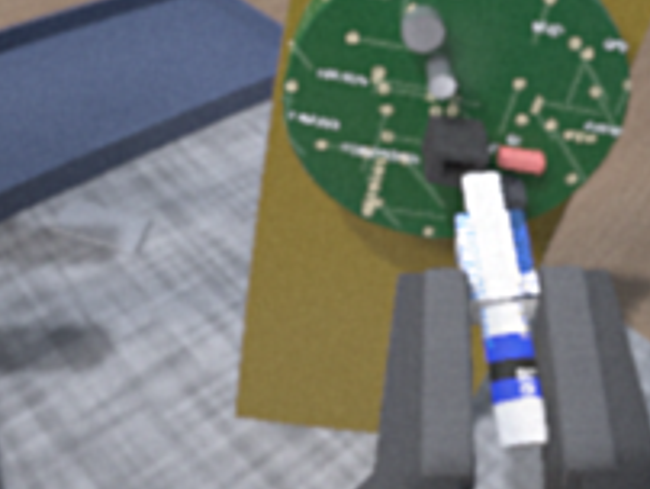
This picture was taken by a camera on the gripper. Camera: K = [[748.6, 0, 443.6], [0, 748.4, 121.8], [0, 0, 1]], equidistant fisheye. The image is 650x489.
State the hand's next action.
Swing the gripped insert's back end 14° to the near side, pivoting on its leading end. Twist it 16° clockwise, as seen from its back end. Move the gripped insert 4 mm left and 1 mm to the near side. Then guide it straight in.
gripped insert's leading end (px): (480, 181)
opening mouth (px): (457, 170)
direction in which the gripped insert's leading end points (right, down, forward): [-0.11, -0.75, 0.65]
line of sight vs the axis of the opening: 39°
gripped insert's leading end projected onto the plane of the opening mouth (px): (478, 169)
